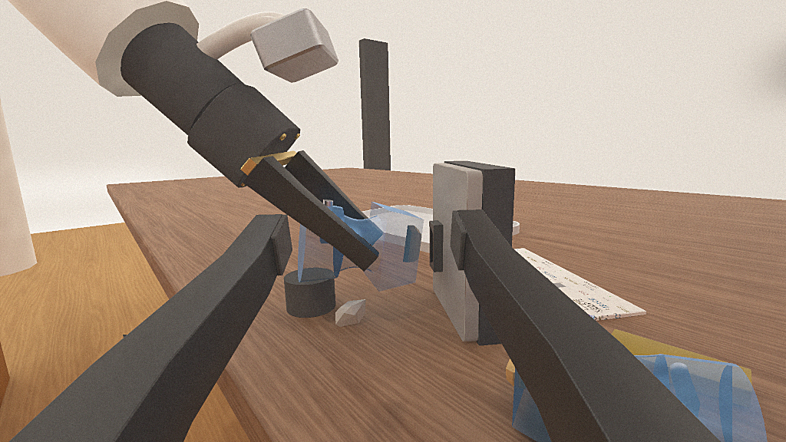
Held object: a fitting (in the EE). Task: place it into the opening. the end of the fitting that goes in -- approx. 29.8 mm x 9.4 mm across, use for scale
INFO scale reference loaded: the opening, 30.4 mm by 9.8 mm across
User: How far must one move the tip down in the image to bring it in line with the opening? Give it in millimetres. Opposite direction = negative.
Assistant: 1

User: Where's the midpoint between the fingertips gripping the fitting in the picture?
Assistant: (374, 249)

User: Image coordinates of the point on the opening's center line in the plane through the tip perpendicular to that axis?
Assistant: (417, 246)

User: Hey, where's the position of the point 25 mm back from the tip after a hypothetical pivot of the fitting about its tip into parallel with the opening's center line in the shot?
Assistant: (386, 247)

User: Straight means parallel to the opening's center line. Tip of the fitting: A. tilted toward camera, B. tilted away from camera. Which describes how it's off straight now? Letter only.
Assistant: B

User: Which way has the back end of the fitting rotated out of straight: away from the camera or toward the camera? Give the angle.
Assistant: Toward the camera, 14.4°

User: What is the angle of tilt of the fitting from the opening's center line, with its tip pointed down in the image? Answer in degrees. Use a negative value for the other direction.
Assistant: 4.6

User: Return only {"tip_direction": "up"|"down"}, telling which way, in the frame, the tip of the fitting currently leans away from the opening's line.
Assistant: {"tip_direction": "down"}

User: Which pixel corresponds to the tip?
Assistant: (418, 245)

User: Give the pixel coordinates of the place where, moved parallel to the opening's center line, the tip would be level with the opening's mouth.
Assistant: (433, 244)

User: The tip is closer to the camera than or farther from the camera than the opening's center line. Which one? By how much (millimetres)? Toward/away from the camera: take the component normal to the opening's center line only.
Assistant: Hard to tell from this view: somewhere between 19 mm closer and 3 mm closer. I'd look again from closer, or from another side.

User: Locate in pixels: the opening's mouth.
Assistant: (431, 246)

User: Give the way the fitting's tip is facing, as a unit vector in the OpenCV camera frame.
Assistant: [0.94, 0.05, 0.35]

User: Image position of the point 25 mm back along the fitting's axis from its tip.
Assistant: (388, 244)
